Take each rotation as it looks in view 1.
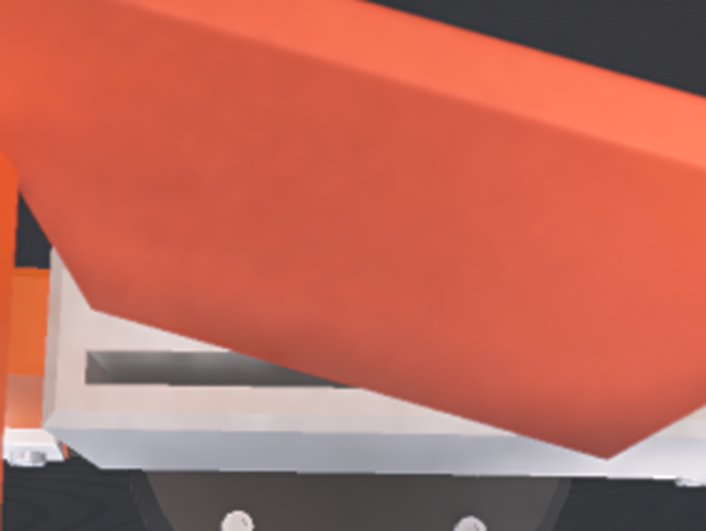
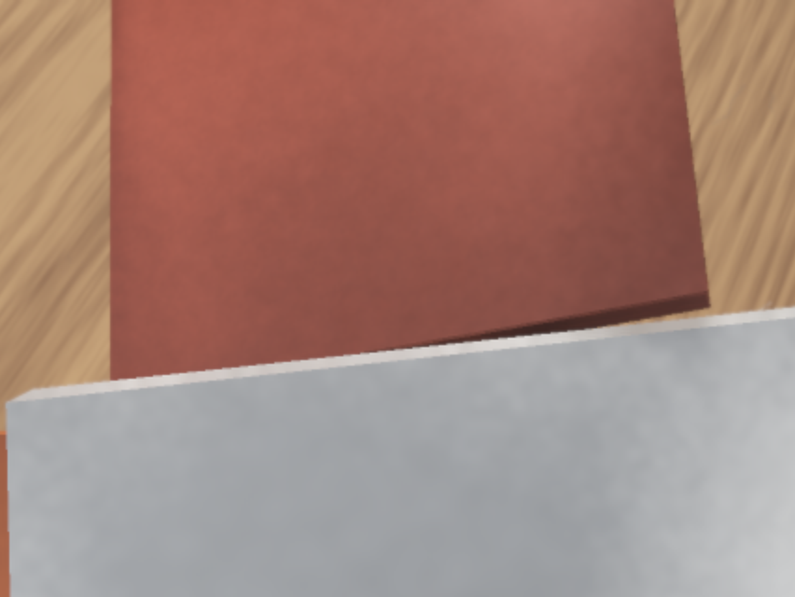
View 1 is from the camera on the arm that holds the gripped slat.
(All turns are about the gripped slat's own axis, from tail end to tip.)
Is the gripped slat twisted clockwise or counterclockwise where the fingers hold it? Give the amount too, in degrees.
clockwise, 15 degrees
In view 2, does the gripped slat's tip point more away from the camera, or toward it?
toward
